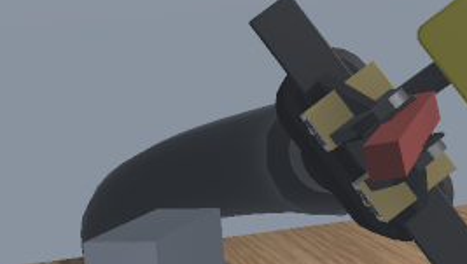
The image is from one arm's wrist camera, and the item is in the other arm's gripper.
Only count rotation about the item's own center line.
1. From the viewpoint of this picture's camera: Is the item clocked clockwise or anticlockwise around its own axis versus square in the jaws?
clockwise
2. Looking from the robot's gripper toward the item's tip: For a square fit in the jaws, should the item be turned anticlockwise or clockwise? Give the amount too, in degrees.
25 degrees clockwise
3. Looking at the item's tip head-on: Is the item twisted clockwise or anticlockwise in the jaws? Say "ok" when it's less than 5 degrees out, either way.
clockwise
